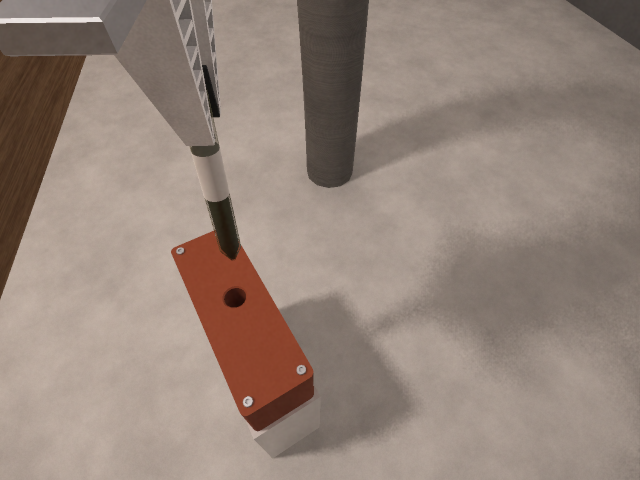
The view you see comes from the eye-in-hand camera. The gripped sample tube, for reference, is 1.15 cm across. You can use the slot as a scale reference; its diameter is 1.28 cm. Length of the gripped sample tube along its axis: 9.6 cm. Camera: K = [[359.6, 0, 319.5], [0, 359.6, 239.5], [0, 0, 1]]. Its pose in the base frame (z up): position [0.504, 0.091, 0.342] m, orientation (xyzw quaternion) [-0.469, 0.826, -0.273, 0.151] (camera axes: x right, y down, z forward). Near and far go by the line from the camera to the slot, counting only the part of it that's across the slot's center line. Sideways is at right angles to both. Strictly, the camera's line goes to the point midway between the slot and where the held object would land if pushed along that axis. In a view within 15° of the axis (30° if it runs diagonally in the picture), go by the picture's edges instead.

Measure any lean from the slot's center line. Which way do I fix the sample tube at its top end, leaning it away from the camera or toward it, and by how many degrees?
Toward the camera, 4°
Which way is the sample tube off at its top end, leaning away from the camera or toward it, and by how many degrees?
Away from the camera, 4°
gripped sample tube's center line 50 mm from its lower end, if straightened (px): (212, 197)
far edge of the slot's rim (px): (231, 288)
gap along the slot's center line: 21.0 mm
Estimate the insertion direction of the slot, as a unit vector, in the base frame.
[0.00, 0.00, -1.00]
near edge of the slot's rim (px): (238, 306)
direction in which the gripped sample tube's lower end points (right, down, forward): [-0.02, 0.66, 0.75]
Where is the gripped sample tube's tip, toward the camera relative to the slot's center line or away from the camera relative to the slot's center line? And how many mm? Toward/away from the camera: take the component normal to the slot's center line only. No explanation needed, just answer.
away, 11.2 mm
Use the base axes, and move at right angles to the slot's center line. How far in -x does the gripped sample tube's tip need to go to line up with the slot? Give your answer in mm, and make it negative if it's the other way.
10.5
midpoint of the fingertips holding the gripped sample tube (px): (204, 128)
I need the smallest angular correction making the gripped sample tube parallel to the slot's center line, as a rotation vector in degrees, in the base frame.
[-3, -4, 0]
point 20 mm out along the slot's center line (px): (228, 279)
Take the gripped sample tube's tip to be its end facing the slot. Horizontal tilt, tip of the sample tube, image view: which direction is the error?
Left
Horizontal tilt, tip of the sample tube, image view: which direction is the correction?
Right
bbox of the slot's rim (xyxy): [223, 287, 245, 306]
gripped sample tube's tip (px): (233, 258)
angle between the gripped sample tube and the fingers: 7°
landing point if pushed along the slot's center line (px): (239, 277)
